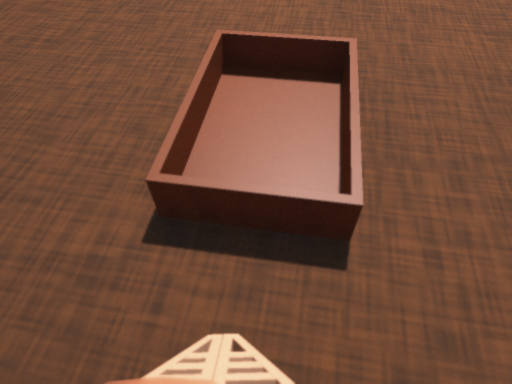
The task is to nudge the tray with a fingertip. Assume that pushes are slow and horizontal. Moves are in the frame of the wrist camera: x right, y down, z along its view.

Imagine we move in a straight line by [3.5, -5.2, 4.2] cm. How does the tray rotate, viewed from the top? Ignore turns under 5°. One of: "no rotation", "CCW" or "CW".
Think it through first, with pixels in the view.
The push goes from [223, 342] to [312, 181].
In the view, it goes mostly up.
The center of mass is at [271, 122].
The push's line passes right of the center of mass.
Pushing up, right of the center of mass, turns it counterclockwise.
Answer: CCW

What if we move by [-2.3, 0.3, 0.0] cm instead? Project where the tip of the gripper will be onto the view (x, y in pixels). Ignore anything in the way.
[150, 351]

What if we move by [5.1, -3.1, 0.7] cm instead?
[377, 240]

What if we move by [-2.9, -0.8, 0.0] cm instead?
[130, 318]

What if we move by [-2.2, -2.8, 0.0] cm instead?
[154, 254]

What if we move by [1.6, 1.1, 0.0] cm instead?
[274, 378]
